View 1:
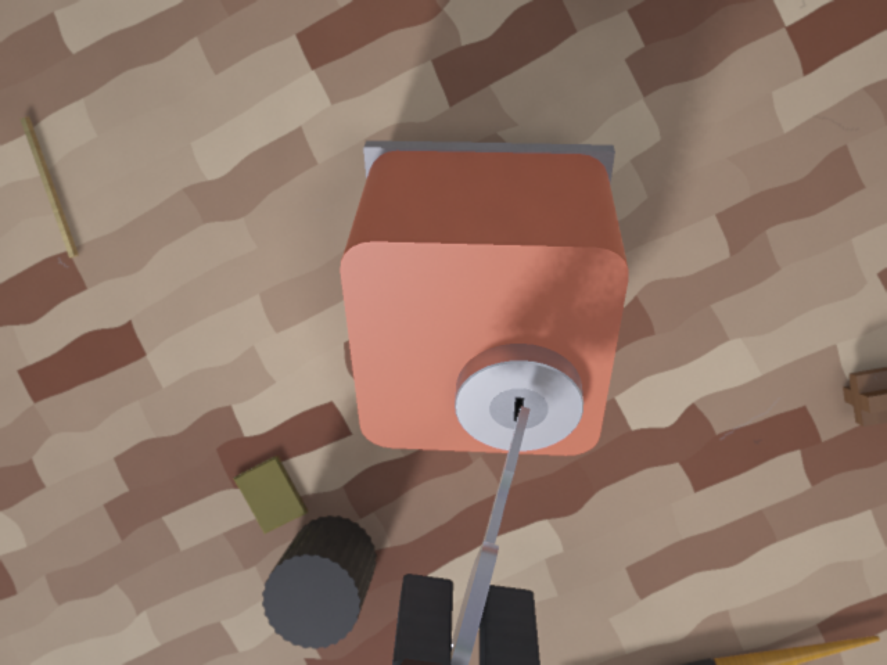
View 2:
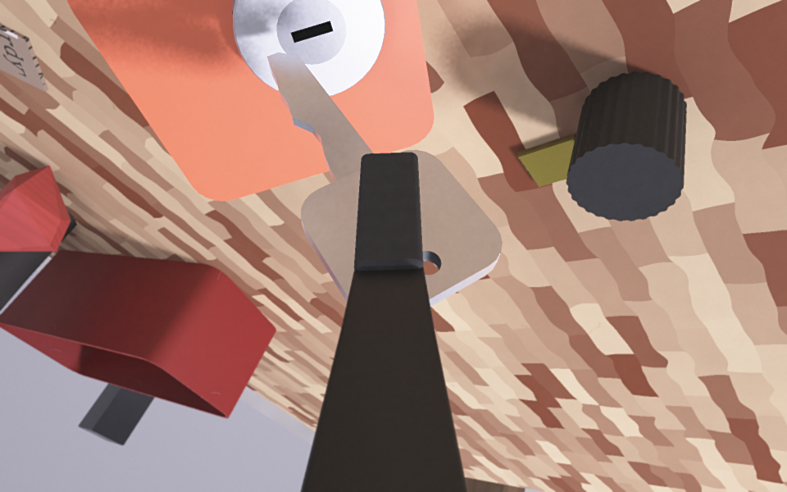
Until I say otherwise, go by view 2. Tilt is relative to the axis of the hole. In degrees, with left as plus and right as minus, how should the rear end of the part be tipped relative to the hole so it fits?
+19°
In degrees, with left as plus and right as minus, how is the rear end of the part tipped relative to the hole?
-19°
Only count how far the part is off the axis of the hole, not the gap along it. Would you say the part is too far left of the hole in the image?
Yes
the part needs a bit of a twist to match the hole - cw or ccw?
ccw
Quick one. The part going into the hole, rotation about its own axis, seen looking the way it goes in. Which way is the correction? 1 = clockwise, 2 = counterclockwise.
2
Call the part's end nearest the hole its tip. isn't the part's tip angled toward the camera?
yes
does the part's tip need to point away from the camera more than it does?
yes
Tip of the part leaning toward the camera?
Yes
